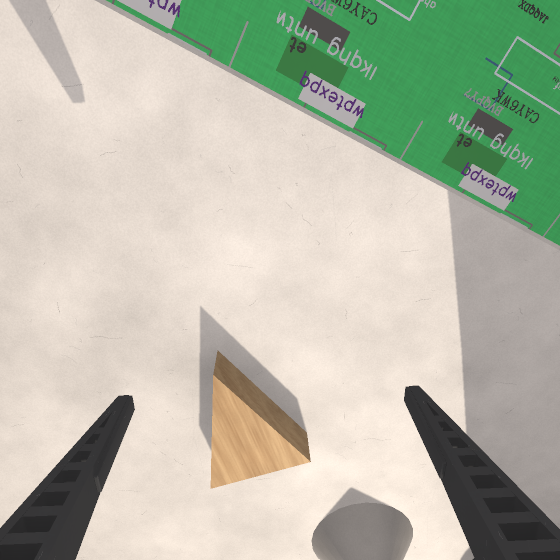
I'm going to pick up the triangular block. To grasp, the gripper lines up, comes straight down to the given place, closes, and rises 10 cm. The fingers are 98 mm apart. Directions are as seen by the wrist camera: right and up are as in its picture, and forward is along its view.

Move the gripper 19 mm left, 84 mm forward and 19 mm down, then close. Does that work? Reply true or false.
true

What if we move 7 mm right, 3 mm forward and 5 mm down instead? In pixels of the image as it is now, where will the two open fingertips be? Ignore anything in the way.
[157, 412] and [421, 403]

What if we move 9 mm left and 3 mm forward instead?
[110, 400] and [377, 391]

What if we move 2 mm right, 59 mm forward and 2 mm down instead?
[178, 372] and [374, 366]
